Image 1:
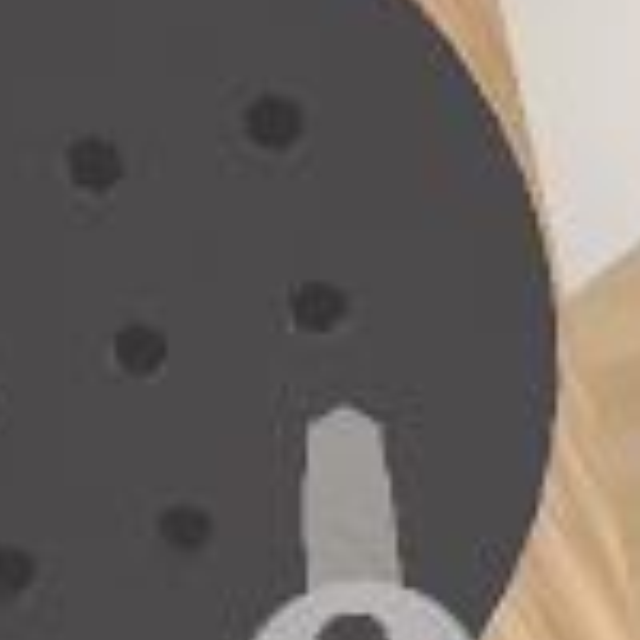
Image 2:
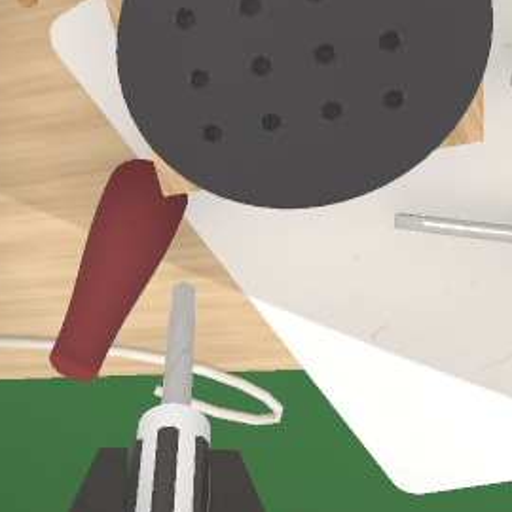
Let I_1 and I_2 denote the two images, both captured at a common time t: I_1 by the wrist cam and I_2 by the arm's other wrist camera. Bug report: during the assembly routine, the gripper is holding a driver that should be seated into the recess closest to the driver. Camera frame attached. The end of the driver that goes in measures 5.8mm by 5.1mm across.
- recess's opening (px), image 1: [318, 312]
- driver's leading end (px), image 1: [343, 443]
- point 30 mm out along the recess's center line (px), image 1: [317, 361]
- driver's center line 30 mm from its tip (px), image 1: [354, 593]
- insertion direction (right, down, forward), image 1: [-0.01, -0.20, 0.98]
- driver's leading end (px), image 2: [184, 290]
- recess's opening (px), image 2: [198, 79]
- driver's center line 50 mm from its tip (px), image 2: [173, 444]
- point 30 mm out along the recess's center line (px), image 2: [197, 137]
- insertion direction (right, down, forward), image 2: [0.04, -0.74, 0.68]
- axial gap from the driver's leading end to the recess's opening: 86.9 mm
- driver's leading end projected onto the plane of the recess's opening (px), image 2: [191, 89]
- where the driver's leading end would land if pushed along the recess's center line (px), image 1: [338, 279]
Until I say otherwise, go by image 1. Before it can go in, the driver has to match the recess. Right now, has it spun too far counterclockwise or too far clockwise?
clockwise
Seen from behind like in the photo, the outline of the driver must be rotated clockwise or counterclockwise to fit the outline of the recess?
counterclockwise
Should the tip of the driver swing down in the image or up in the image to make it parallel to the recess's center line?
down
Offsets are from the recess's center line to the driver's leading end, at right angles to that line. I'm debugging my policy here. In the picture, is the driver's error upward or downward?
Upward
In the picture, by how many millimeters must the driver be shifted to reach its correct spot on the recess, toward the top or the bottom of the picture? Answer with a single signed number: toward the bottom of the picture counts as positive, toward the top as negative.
+3.3 mm
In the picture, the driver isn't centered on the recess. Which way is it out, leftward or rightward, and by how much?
Rightward, 2.0 mm
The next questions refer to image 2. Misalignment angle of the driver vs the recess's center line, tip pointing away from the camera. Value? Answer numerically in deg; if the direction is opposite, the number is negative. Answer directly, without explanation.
+7
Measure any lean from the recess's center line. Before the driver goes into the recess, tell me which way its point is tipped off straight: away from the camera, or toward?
Away
